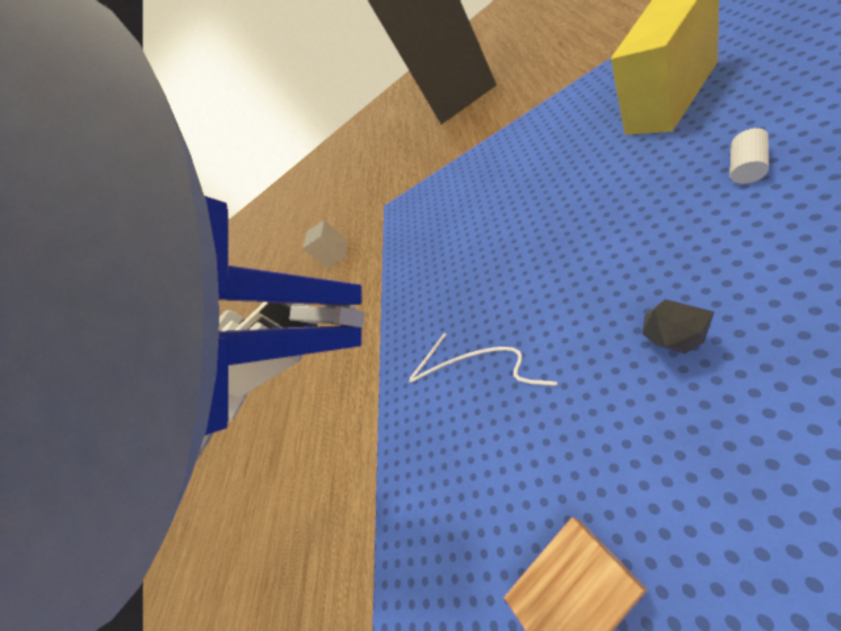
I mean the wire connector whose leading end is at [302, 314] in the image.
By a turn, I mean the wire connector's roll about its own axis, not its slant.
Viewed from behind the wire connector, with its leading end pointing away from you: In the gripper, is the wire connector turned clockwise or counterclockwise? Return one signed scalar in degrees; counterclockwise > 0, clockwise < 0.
-7.1
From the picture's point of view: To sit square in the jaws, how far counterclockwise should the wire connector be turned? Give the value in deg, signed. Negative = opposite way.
7.1
